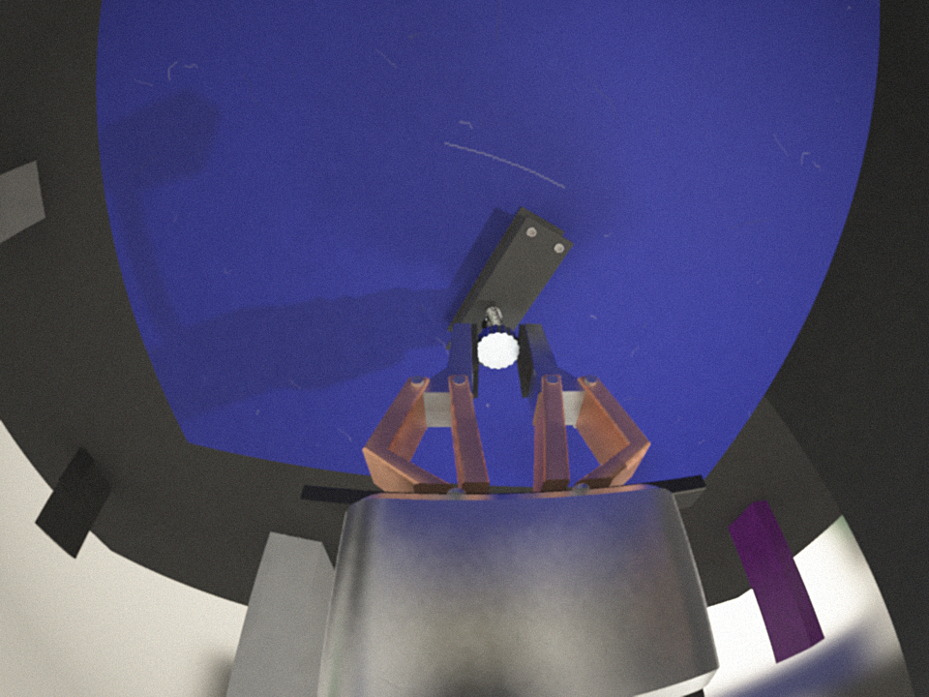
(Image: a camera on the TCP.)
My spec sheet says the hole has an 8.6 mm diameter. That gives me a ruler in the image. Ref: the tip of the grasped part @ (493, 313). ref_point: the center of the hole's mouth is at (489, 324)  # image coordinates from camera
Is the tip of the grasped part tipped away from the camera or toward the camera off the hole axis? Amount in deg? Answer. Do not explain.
away, 1°

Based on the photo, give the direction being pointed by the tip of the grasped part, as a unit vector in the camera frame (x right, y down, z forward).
[0.01, -0.56, 0.83]

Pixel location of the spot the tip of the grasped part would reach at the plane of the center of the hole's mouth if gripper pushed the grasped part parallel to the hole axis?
(493, 313)

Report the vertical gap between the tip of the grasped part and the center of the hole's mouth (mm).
0.2 mm

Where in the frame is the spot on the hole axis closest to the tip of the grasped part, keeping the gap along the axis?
(489, 324)

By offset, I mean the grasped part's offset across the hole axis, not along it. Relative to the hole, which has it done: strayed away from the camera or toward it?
toward

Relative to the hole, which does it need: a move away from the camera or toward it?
away

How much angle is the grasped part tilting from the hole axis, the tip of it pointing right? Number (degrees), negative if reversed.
0

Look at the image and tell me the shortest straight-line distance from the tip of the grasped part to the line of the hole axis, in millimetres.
7.3 mm
